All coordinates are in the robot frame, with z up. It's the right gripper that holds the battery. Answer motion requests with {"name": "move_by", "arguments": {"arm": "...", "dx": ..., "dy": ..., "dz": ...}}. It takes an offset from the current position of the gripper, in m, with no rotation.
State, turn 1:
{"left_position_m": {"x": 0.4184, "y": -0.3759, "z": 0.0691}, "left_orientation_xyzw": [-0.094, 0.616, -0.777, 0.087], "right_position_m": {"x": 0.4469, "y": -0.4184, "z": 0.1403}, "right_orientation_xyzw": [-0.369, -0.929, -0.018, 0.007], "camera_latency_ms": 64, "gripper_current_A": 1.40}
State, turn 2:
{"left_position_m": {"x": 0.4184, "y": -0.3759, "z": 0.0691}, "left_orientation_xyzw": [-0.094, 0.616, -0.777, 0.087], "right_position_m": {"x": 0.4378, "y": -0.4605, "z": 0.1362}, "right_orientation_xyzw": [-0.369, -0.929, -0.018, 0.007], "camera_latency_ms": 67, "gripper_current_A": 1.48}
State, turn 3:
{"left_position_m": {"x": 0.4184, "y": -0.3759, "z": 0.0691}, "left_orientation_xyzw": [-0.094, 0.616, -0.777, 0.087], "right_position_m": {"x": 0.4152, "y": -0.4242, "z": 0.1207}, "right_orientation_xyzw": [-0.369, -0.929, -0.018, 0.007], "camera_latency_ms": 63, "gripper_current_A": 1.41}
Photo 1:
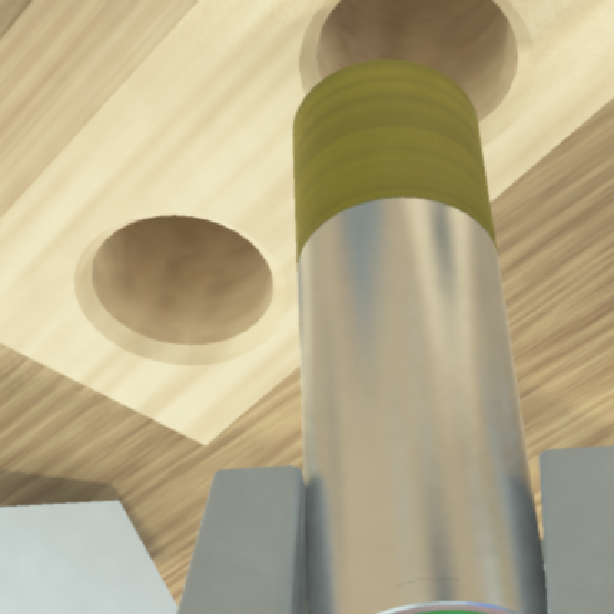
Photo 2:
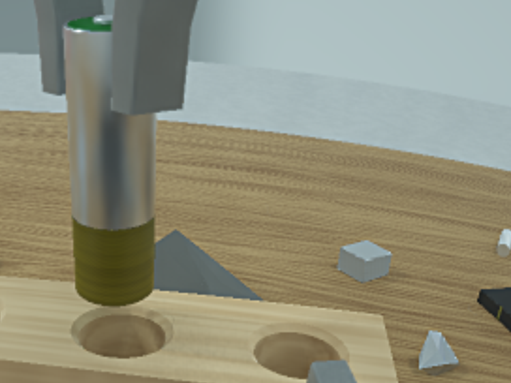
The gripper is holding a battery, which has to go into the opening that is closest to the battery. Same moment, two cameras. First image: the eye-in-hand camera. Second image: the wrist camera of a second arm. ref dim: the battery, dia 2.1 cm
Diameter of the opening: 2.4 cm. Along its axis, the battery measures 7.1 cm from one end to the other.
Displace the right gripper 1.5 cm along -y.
{"name": "move_by", "arguments": {"arm": "right", "dx": 0.0000, "dy": -0.0150, "dz": 0.0000}}
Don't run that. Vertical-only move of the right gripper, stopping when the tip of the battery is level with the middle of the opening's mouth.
{"name": "move_by", "arguments": {"arm": "right", "dx": 0.0000, "dy": 0.0000, "dz": -0.0116}}
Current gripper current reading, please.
1.41 A
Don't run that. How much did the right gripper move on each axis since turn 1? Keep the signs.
{"x": -0.0317, "y": -0.0058, "z": -0.0196}
